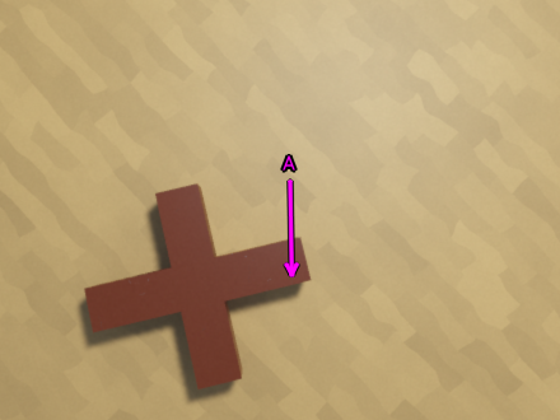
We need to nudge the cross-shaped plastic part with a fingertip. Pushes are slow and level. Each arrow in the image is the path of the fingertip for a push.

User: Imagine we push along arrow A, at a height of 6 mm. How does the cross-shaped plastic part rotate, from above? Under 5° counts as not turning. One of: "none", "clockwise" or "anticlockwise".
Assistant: clockwise
